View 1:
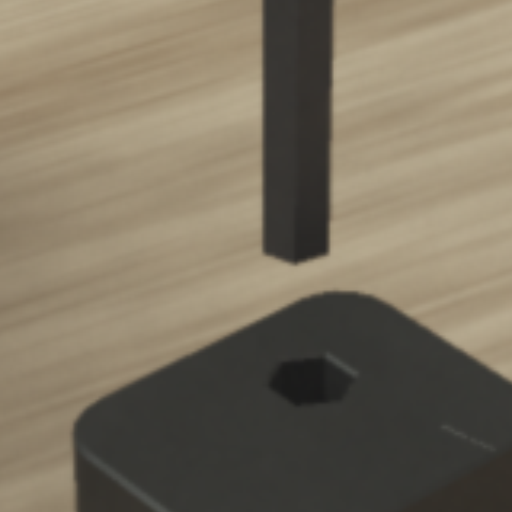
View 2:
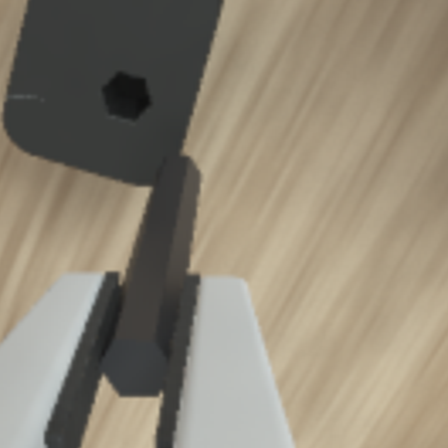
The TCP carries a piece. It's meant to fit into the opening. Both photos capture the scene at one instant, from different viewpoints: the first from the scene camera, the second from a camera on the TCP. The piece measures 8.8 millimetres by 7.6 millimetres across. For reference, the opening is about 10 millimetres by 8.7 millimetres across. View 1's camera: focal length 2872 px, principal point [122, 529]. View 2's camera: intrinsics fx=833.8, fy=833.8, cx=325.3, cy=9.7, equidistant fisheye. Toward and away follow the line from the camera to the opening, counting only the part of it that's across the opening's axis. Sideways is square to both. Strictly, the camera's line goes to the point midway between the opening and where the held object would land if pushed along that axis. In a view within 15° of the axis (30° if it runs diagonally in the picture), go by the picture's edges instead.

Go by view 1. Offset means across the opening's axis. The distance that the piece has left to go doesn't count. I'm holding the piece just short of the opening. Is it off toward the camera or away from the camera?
It's off away from the camera.
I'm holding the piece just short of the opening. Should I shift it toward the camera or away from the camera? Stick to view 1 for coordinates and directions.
I should shift it toward the camera.
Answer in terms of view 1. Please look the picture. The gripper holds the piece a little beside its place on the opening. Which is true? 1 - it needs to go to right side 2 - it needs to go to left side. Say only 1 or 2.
1
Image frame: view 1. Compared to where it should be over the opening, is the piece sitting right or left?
left
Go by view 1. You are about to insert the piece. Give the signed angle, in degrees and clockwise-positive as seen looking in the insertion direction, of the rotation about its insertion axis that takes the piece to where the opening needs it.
+16°
